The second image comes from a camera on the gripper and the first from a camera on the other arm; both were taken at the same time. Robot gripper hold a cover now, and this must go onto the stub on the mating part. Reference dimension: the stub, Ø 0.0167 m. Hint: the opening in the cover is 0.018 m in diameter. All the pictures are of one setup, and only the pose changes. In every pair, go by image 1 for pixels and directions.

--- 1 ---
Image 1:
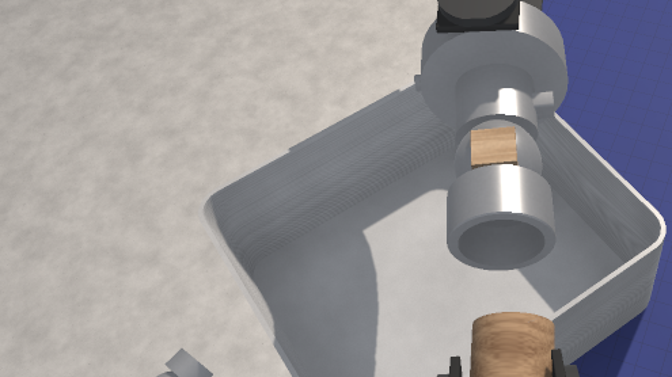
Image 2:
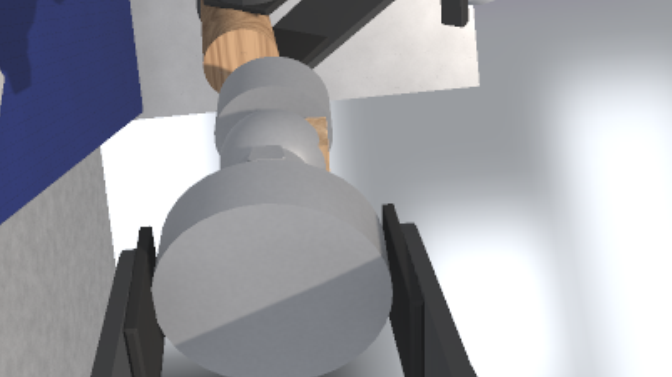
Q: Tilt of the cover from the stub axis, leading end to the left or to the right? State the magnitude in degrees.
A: right, 4 deg
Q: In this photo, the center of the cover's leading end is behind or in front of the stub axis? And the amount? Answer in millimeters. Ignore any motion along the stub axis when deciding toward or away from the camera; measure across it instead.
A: in front, 5.0 mm
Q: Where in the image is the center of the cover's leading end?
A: (501, 244)
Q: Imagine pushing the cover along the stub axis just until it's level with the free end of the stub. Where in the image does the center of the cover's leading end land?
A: (499, 317)

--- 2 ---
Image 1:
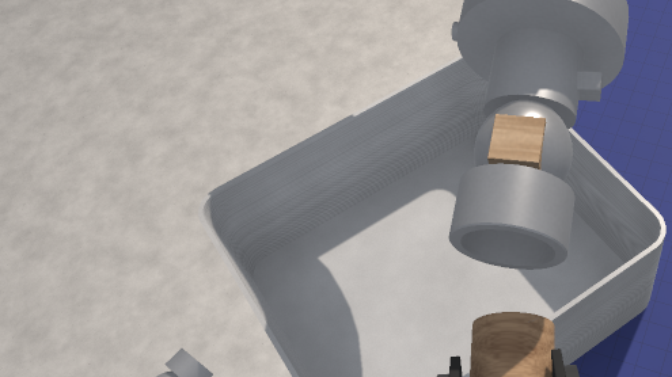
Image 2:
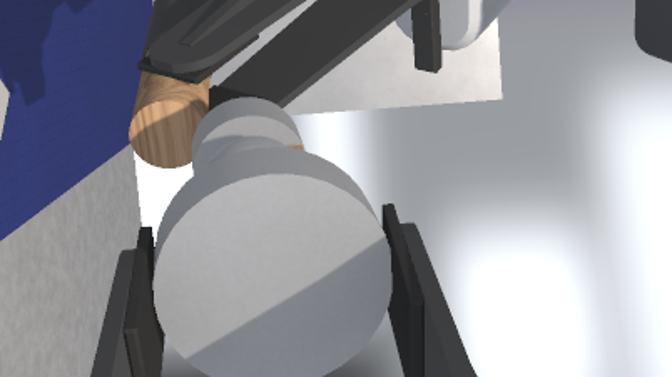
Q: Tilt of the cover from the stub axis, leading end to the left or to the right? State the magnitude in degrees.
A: left, 7 deg
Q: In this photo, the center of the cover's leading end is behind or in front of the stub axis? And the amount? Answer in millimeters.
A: in front, 16.8 mm
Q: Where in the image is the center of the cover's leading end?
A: (507, 248)
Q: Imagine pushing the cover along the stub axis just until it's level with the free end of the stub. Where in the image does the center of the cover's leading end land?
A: (506, 295)

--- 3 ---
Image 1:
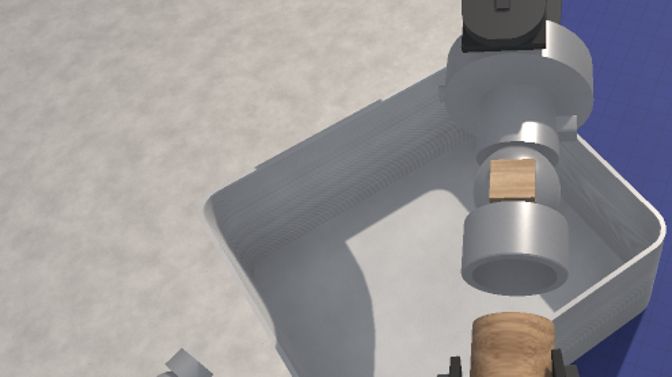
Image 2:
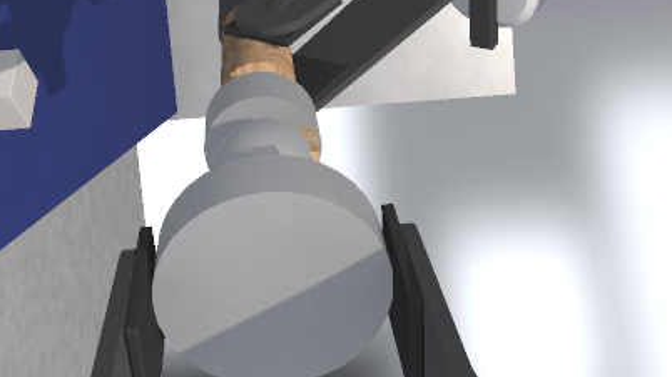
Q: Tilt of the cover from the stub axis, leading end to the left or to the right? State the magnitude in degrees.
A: 0 deg
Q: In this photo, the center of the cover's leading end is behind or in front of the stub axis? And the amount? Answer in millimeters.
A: 0.0 mm
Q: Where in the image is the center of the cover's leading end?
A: (514, 276)
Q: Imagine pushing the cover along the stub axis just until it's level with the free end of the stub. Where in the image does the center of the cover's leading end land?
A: (513, 326)

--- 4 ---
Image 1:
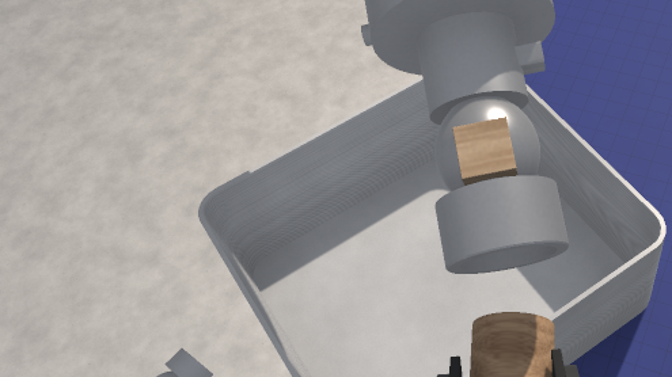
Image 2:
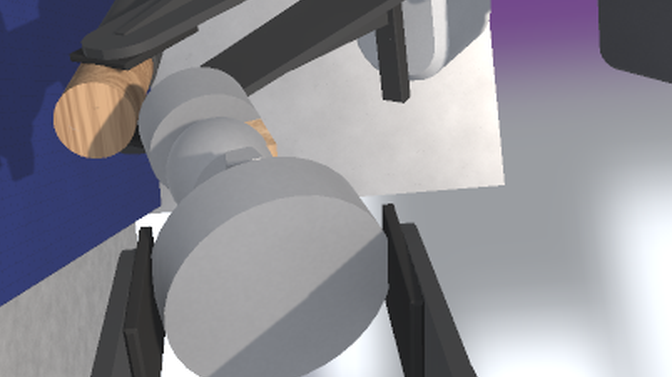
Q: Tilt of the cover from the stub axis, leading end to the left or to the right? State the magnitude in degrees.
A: right, 12 deg
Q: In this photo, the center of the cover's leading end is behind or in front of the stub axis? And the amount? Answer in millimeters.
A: in front, 20.8 mm
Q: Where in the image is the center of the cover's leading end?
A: (508, 259)
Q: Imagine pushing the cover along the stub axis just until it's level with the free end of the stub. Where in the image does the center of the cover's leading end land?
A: (507, 287)

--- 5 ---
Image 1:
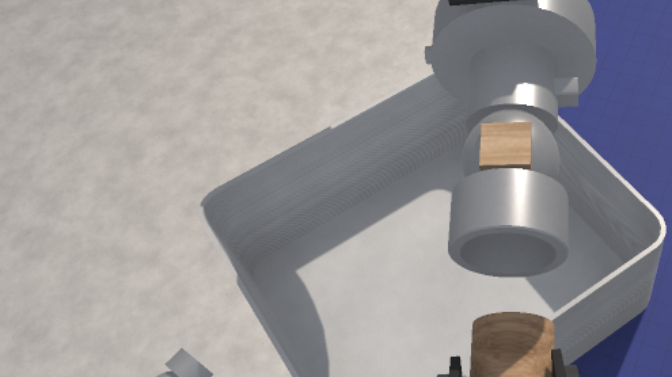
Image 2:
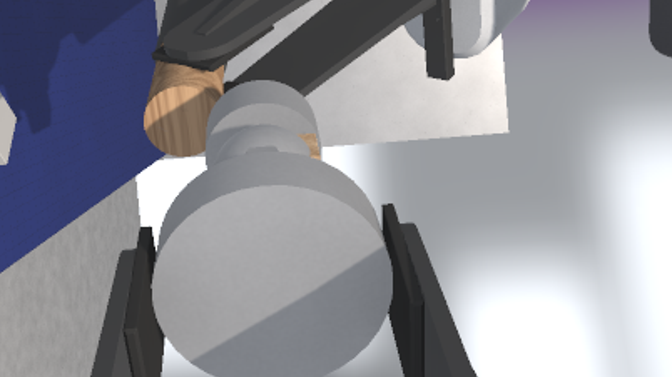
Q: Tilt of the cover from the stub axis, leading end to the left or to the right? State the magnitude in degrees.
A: 0 deg
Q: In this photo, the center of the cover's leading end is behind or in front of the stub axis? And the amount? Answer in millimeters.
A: in front, 16.6 mm
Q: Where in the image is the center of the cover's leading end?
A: (508, 254)
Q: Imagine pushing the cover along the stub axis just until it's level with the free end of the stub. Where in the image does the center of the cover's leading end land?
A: (506, 295)
